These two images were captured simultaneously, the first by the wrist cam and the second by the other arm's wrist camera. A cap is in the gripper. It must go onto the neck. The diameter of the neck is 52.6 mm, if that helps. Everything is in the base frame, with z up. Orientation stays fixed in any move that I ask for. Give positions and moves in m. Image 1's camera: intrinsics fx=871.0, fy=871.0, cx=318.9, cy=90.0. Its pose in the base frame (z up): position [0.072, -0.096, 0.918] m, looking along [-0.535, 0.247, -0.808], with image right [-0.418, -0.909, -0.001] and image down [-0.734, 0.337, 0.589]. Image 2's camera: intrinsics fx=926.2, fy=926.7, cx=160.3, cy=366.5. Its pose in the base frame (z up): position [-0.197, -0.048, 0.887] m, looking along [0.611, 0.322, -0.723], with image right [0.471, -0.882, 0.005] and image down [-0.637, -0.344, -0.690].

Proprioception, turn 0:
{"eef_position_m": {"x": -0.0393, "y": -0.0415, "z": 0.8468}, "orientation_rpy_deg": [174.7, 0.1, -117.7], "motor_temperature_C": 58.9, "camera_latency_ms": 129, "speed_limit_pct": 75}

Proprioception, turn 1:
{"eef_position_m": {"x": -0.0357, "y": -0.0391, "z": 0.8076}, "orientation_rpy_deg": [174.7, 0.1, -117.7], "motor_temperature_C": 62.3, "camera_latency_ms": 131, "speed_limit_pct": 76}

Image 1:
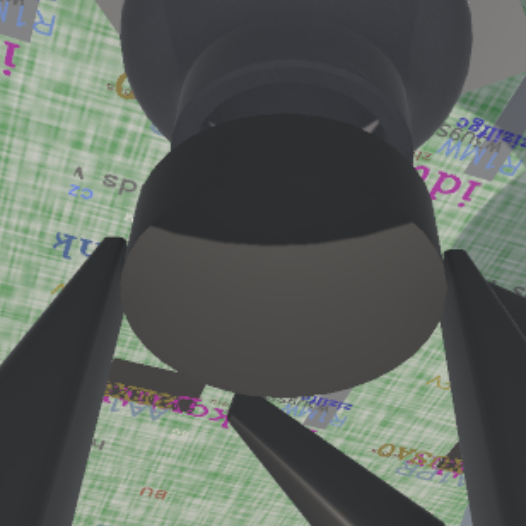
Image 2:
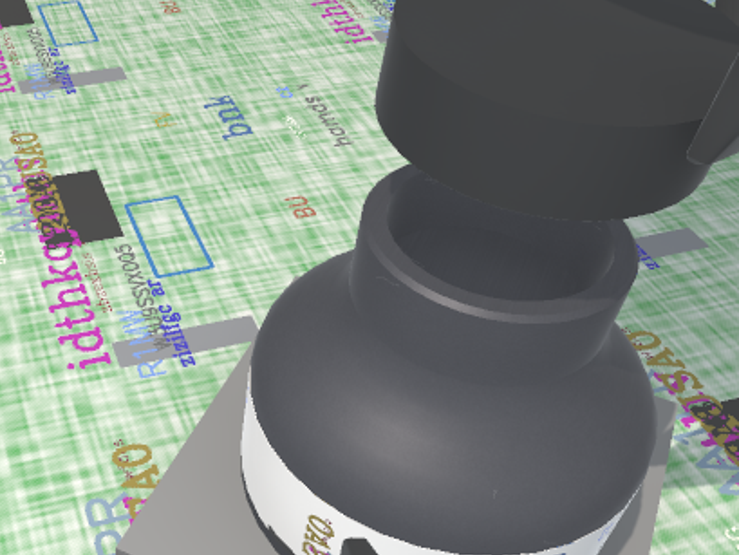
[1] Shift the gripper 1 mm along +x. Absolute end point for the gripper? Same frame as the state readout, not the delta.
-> {"x": -0.0347, "y": -0.0391, "z": 0.8076}

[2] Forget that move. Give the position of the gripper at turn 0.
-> {"x": -0.0393, "y": -0.0415, "z": 0.8468}

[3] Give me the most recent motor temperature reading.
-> 62.3 C
